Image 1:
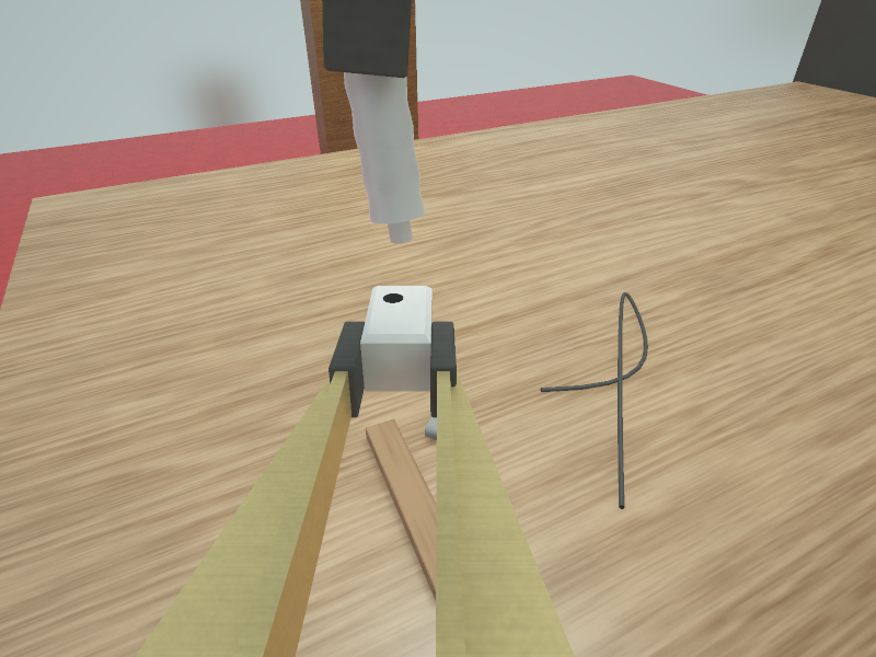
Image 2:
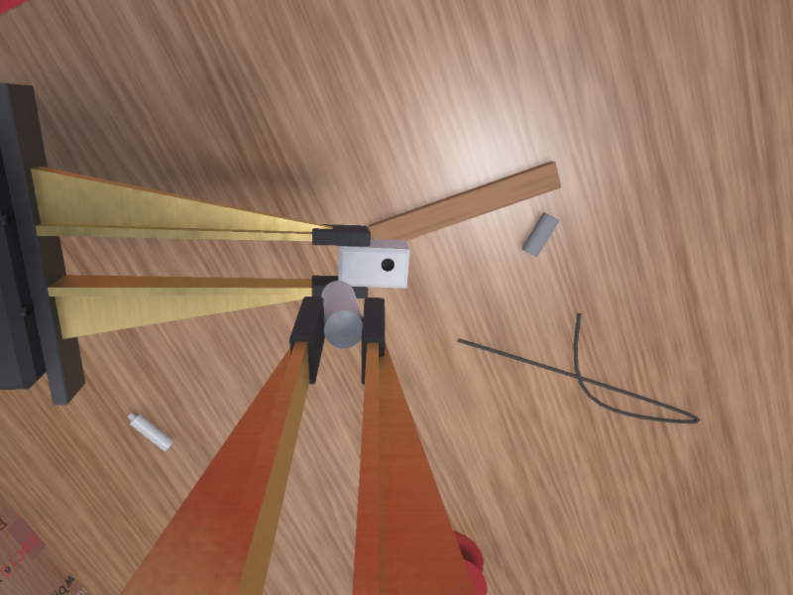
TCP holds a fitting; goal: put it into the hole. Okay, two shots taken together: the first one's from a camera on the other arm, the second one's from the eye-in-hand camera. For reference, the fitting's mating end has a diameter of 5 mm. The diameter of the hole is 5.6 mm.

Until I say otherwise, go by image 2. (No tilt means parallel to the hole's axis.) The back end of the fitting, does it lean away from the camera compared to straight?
No
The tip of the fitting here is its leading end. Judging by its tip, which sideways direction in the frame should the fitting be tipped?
Right
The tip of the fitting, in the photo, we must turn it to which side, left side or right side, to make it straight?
right
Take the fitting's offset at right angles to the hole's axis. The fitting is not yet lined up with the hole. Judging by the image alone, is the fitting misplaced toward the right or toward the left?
Toward the left
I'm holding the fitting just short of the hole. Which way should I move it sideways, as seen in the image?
Right.
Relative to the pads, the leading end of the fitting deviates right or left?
left
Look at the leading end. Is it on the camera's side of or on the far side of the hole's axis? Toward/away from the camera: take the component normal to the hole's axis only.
far side
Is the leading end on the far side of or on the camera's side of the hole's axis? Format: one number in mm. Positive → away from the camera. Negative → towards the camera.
+2.2
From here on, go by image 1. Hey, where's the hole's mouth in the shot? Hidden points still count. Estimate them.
(393, 298)
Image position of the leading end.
(401, 239)
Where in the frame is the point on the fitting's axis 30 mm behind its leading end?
(376, 88)
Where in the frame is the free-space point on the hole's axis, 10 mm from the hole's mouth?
(391, 264)
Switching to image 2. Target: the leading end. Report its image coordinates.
(337, 293)
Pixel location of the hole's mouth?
(387, 264)
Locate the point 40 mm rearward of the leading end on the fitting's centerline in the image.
(343, 325)
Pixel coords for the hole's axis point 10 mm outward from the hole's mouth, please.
(389, 272)
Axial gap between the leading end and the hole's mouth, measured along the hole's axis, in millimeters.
24.5 mm
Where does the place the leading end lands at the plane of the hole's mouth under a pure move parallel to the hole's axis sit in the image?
(339, 272)
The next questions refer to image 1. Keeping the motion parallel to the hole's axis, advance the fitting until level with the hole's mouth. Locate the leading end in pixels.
(405, 336)
